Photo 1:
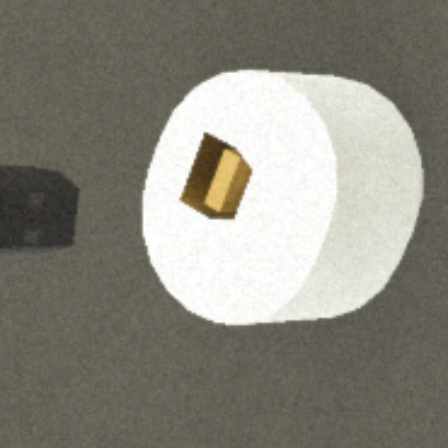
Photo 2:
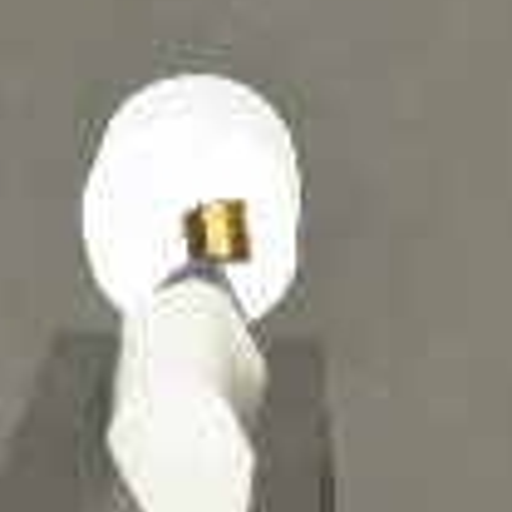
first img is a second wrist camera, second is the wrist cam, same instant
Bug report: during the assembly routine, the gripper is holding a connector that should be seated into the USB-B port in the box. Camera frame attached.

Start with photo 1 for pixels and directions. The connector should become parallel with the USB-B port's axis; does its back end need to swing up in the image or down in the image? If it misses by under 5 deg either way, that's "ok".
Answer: ok

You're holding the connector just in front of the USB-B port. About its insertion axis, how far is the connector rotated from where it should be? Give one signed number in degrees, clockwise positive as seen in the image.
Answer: -16°

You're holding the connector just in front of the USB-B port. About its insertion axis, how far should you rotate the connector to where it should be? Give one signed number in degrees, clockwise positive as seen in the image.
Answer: +16°

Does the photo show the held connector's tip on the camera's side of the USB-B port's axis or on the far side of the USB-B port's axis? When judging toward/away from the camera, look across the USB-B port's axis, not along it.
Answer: Far side

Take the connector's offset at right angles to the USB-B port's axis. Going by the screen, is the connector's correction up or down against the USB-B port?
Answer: The correction is up on the screen.

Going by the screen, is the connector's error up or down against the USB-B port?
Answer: The error is down on the screen.

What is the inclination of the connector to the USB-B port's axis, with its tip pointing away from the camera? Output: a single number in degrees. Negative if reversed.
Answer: -3

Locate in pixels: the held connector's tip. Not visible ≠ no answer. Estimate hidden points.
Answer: (52,211)

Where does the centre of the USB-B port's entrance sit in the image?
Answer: (217,180)

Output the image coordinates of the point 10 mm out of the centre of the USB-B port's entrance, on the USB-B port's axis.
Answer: (153,180)

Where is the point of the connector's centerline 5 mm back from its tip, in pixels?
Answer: (14,211)

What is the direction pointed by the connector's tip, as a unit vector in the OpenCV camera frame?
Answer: [0.83, -0.02, 0.56]

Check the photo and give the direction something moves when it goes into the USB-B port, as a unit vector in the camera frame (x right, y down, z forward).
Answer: [0.79, -0.01, 0.61]

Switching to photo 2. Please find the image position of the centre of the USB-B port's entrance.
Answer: (216,234)

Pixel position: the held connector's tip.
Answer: (199,296)

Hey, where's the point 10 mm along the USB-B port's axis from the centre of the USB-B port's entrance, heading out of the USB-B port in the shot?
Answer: (210,272)

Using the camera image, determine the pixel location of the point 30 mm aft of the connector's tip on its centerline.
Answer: (188,455)

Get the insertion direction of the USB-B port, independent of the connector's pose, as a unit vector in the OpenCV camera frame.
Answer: [-0.09, -0.37, 0.92]

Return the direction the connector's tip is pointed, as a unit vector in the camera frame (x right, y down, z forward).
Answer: [-0.14, -0.34, 0.93]

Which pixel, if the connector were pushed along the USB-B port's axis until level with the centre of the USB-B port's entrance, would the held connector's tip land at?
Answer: (214,205)

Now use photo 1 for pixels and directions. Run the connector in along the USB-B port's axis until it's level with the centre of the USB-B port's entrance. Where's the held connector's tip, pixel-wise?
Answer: (203,209)
